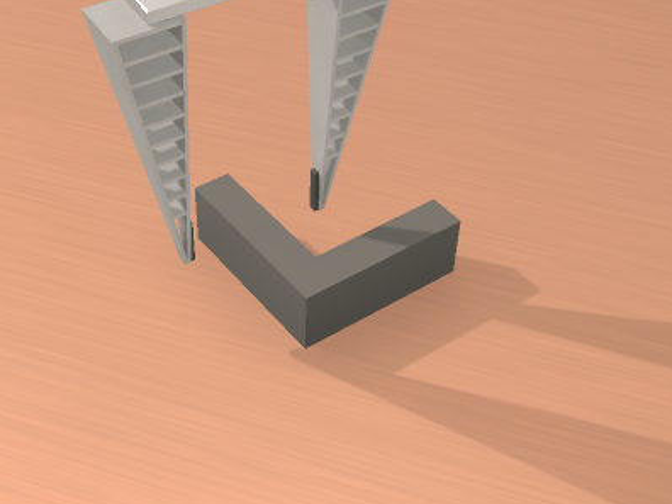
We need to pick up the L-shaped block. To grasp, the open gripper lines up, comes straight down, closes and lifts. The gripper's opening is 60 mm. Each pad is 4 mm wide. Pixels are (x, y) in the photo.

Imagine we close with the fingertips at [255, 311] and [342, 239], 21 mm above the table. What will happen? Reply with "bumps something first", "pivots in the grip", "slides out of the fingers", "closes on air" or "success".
success
